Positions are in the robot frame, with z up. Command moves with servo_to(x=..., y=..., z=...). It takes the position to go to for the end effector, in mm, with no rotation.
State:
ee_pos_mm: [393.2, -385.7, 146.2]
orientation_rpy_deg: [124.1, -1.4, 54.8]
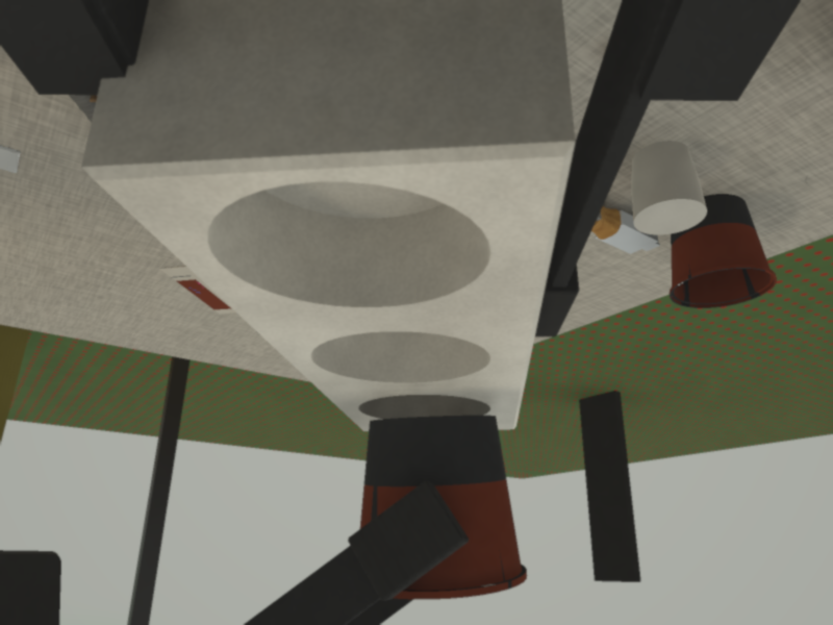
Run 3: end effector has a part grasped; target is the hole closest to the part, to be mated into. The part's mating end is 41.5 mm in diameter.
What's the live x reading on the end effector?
393.2 mm
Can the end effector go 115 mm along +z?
servo_to(x=393.2, y=-385.7, z=261.2)
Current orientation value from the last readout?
[124.1, -1.4, 54.8]
